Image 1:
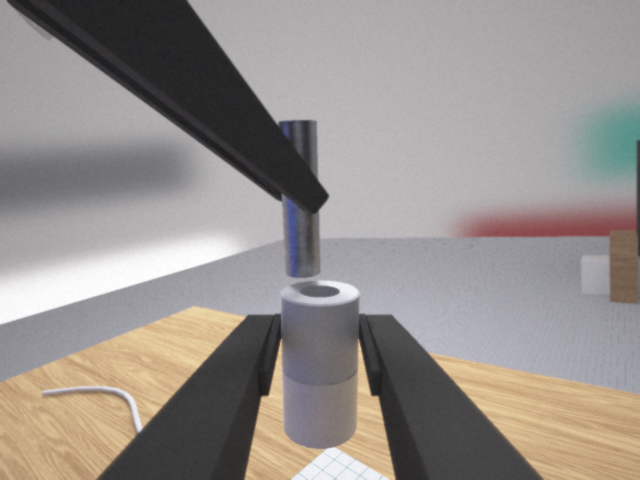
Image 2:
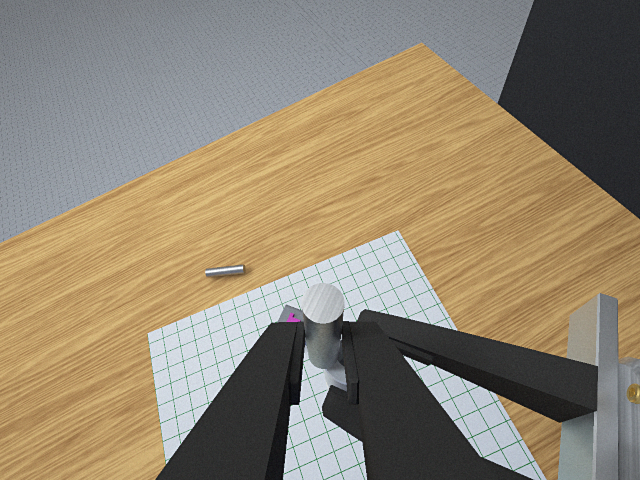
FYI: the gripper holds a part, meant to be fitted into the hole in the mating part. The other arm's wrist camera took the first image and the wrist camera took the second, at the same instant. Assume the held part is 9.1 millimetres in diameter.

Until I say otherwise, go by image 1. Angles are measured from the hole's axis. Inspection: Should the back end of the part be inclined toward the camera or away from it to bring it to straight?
The back end should be inclined 4° away from the camera.
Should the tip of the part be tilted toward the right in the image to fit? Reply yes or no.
no
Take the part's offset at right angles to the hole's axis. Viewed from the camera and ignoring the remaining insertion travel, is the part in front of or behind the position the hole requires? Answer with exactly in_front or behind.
behind
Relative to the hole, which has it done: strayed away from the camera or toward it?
away
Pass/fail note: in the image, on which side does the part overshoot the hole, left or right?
Left
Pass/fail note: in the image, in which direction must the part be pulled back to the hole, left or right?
Right
